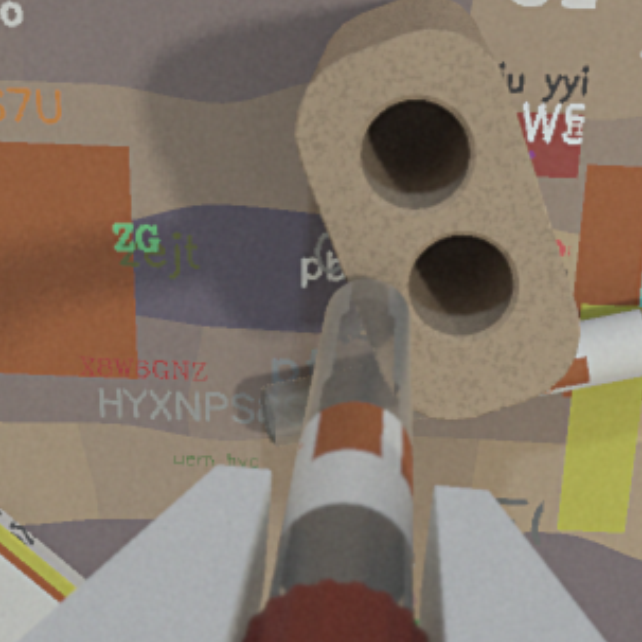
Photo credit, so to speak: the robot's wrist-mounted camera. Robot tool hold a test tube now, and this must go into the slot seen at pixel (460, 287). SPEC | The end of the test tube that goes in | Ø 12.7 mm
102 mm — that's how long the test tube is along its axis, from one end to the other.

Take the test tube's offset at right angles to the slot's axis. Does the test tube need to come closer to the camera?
Yes.

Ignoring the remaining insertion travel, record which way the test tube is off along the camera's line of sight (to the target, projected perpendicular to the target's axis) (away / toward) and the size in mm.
Away, 3.5 mm

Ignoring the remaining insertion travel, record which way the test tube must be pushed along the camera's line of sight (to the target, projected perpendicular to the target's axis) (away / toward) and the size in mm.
Toward, 3.5 mm

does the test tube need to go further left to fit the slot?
no

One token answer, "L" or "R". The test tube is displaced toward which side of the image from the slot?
L
